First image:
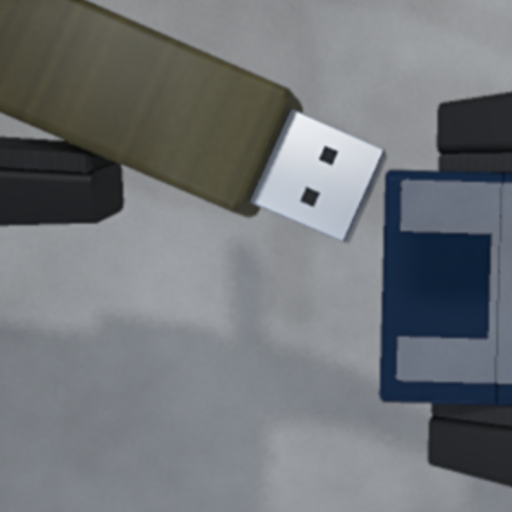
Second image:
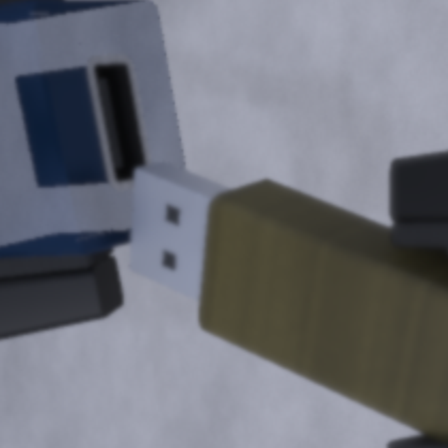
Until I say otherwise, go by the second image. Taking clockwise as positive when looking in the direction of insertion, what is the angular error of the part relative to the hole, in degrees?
-4°
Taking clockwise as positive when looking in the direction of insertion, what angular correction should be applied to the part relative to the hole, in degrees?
4°
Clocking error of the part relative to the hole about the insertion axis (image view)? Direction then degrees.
CCW 4 deg
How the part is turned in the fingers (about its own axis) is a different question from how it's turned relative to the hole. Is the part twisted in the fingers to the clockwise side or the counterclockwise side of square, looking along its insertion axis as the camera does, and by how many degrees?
the counterclockwise side, 18 degrees
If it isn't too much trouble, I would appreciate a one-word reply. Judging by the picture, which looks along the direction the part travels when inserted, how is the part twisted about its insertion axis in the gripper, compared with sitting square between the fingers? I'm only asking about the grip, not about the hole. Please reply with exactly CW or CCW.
CCW
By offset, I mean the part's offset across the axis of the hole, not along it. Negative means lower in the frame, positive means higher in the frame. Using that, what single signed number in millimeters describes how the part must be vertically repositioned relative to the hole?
+10.2 mm
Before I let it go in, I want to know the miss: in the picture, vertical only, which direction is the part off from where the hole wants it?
Down
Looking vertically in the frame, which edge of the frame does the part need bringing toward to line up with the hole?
The top edge
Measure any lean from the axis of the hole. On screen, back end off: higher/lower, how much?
Lower, 22°
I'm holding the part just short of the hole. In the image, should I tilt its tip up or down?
Down
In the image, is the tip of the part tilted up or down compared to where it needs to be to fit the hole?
up
